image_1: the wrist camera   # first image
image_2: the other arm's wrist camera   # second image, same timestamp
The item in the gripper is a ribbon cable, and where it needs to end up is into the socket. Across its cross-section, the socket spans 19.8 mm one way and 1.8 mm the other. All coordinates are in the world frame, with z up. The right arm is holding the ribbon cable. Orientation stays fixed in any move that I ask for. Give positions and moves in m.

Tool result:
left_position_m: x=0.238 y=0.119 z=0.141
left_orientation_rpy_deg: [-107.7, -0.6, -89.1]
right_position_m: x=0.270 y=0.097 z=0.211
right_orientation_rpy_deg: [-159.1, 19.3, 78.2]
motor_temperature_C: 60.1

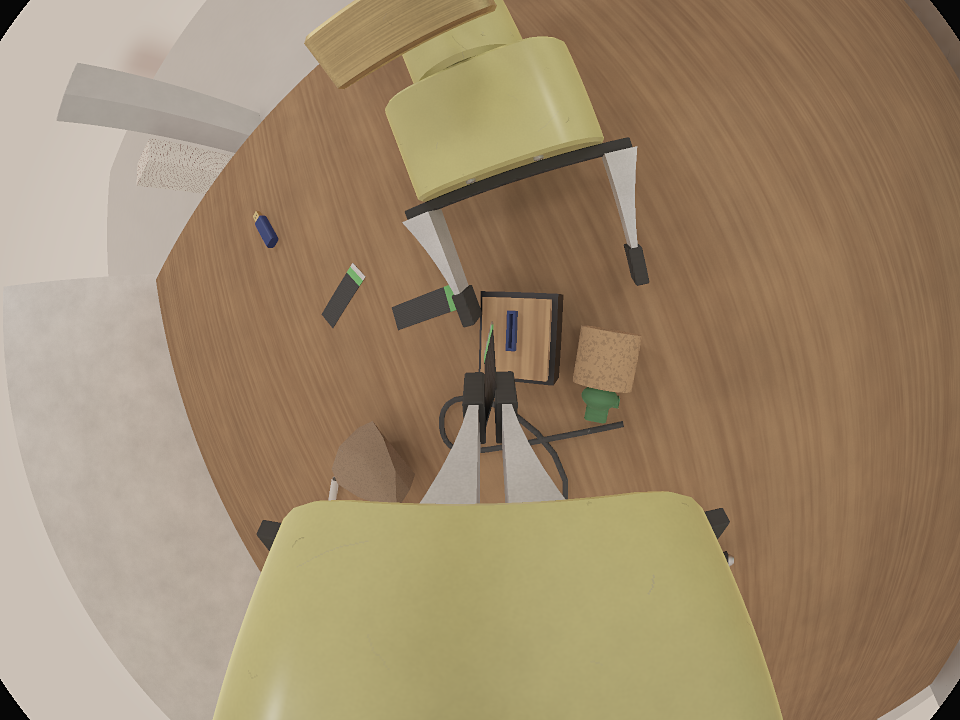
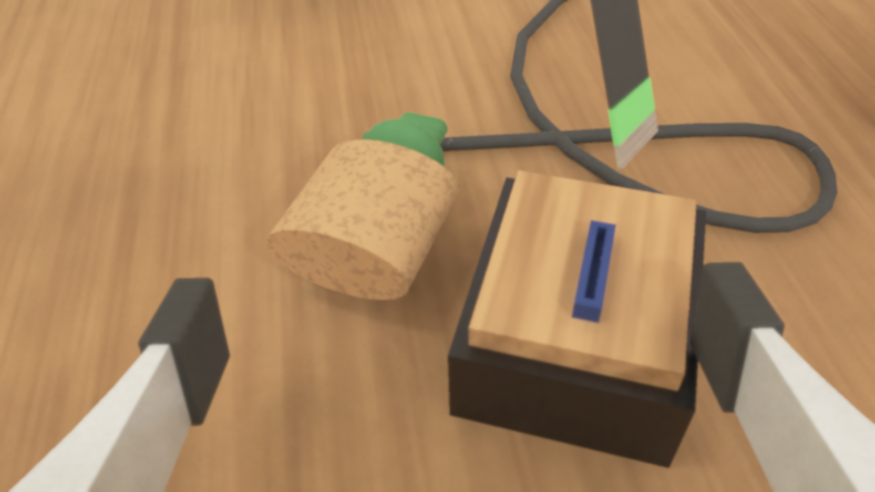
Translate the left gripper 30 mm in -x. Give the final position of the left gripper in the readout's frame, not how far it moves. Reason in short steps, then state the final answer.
Now at x=0.238 y=0.119 z=0.141
Move by x=-0.030 y=0.000 z=0.000
x: 0.238 - 0.030 = 0.208
y: 0.119 + 0.000 = 0.119
z: 0.141 + 0.000 = 0.141
Final answer: x=0.208 y=0.119 z=0.141

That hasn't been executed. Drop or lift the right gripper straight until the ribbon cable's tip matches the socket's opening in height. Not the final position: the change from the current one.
x=0.000 y=0.000 z=-0.029
